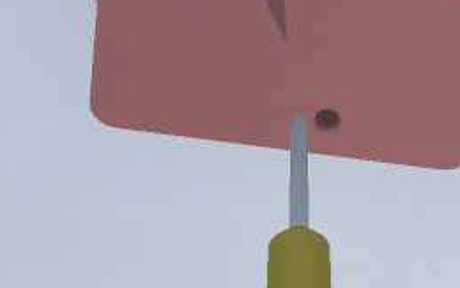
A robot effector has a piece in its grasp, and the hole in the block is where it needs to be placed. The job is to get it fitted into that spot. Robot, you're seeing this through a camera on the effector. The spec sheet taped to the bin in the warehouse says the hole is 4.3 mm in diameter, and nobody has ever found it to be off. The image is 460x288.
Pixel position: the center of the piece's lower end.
[299, 113]
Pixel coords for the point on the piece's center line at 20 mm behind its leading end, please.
[299, 211]
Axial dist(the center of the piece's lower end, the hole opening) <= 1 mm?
no
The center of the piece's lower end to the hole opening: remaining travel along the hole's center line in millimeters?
6 mm
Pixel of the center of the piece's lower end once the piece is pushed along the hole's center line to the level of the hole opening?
[299, 87]
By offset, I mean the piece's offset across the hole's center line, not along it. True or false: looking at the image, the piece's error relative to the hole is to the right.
False
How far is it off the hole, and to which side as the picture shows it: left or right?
5 mm to the left
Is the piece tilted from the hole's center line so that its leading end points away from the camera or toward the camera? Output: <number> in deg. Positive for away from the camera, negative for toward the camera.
0.0
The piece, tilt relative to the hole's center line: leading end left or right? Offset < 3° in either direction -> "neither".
neither
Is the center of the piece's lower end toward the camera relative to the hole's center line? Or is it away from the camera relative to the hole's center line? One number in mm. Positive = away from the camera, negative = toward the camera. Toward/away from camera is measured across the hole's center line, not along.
-8
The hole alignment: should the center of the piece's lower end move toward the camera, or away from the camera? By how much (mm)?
away, 8 mm
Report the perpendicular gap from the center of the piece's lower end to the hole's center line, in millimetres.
9 mm
